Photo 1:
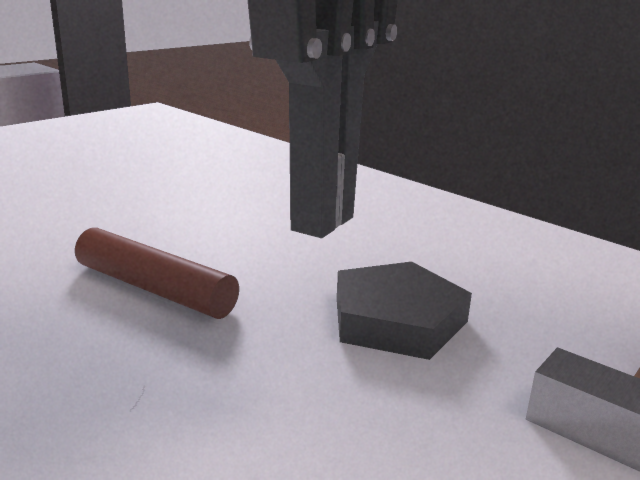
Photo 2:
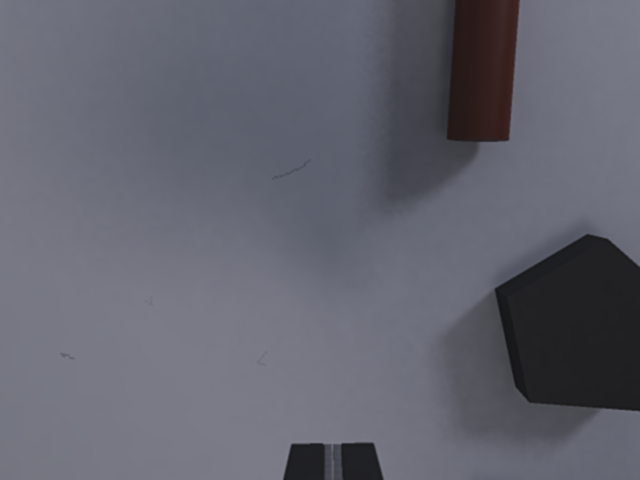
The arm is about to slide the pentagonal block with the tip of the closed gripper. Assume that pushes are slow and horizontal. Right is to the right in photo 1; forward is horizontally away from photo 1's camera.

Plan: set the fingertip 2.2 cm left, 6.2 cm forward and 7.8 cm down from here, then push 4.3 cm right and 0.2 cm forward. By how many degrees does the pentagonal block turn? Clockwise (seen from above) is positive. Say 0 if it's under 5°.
-19
